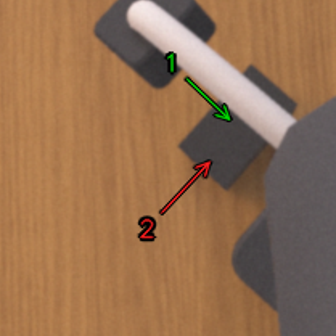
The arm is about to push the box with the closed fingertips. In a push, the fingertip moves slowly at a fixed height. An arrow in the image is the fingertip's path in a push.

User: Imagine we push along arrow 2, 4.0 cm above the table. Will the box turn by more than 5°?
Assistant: No.
